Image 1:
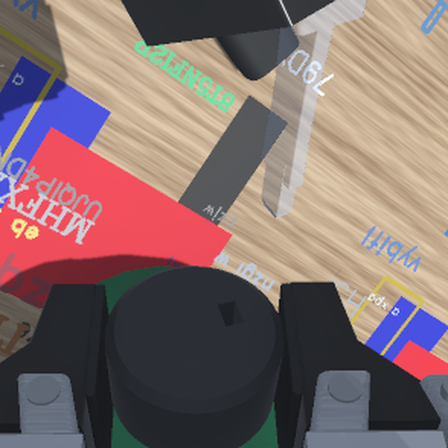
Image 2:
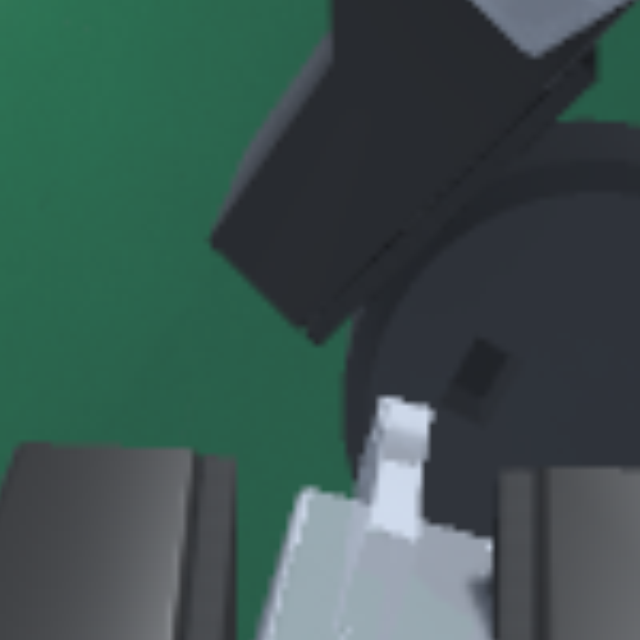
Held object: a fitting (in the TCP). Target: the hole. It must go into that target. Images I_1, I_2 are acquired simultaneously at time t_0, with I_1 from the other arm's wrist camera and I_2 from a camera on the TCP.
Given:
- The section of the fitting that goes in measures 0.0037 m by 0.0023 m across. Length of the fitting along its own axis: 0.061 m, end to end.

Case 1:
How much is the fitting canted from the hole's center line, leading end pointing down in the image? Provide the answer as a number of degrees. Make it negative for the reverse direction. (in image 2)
0

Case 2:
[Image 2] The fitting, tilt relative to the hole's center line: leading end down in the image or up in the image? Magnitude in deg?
0°

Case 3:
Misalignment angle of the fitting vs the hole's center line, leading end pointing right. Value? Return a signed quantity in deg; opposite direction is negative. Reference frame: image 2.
1

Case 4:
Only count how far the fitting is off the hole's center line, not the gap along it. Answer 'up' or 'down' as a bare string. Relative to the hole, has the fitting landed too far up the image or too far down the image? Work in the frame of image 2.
up

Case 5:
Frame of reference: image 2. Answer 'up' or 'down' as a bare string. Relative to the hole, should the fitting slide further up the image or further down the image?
down

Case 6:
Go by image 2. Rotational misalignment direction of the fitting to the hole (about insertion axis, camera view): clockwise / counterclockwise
counterclockwise

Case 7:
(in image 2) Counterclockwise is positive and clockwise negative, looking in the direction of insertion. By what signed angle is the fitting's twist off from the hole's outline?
+12°
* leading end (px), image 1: (275, 209)
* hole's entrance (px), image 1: (230, 313)
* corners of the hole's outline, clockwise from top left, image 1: (217, 304), (235, 300), (244, 322), (225, 326)
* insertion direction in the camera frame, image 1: [-0.01, 0.60, 0.80]
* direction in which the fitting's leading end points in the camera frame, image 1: [-0.03, 0.60, 0.80]
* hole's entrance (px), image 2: (480, 382)
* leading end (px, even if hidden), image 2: (394, 433)
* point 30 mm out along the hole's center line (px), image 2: (486, 531)
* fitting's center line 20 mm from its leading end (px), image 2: (379, 545)
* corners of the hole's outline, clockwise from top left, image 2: (477, 336), (523, 361), (484, 429), (438, 403)
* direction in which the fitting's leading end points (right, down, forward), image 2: [0.09, -0.29, 0.95]
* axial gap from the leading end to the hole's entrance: 21 mm
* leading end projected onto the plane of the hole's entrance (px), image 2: (401, 339)
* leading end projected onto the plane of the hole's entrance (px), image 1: (261, 306)

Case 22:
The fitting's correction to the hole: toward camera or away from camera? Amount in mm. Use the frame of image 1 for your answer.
Toward camera, 2 mm.

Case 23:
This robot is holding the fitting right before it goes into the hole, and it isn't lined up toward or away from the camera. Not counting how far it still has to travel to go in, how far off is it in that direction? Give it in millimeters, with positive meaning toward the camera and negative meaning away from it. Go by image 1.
-2 mm
